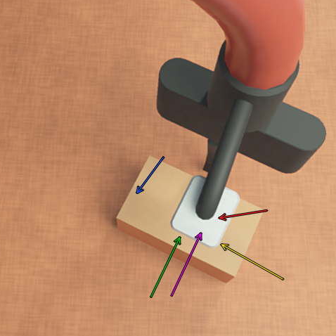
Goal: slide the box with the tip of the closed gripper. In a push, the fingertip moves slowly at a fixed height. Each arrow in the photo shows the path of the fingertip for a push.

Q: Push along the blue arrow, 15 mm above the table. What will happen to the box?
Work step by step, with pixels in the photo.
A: The push goes from (163, 157) to (137, 192).
In the photo, it goes mostly down.
The center of mass is at (188, 220).
The push's line passes left of the center of mass.
Pushing down, left of the center of mass, turns it counterclockwise.
Answer: It slides, and turns counterclockwise by about 25° (seen from above).
